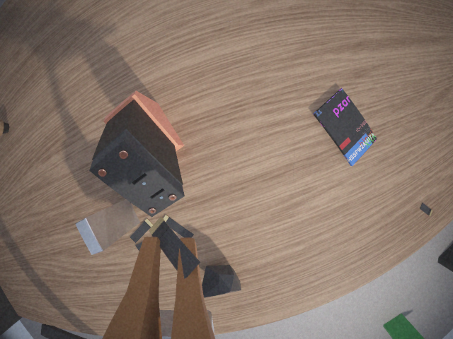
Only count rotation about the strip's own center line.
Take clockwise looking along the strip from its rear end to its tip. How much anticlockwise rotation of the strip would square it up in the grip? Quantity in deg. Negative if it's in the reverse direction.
-35

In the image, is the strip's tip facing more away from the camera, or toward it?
away

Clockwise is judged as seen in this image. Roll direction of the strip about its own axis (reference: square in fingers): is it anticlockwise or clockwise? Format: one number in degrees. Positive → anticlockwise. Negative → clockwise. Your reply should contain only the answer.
+35

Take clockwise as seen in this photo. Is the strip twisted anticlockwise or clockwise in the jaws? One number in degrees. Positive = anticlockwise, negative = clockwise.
+35

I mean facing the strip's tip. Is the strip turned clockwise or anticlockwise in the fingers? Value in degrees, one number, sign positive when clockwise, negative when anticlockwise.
+35
